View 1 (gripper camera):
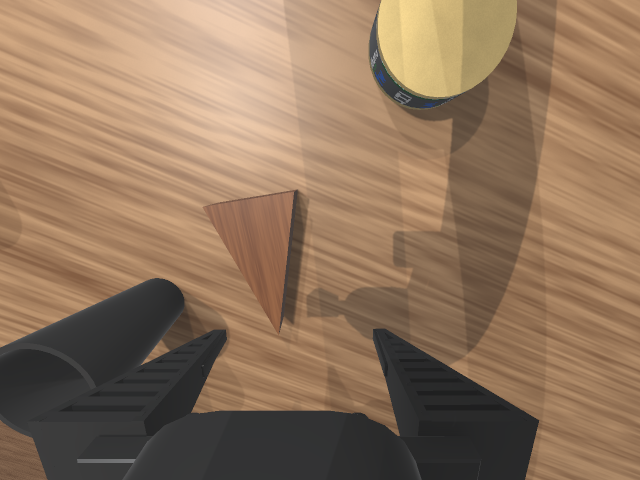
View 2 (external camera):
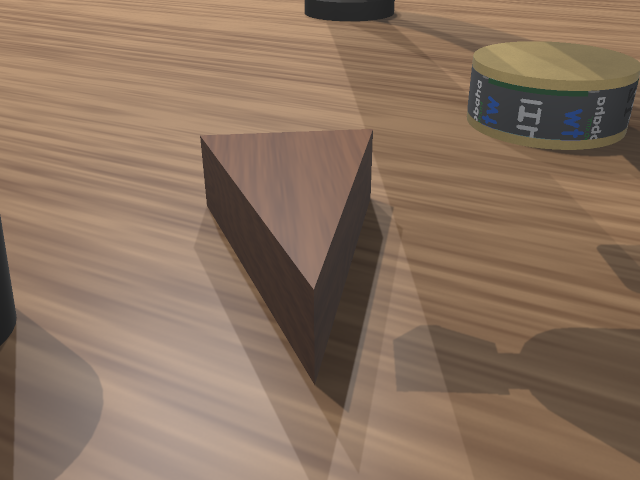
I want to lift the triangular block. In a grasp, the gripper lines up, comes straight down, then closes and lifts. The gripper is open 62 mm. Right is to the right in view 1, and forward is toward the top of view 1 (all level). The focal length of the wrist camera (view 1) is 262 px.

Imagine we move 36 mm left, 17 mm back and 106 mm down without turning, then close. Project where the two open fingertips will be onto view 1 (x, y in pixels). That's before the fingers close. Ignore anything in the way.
(229, 277) and (304, 276)

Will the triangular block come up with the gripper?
Yes.
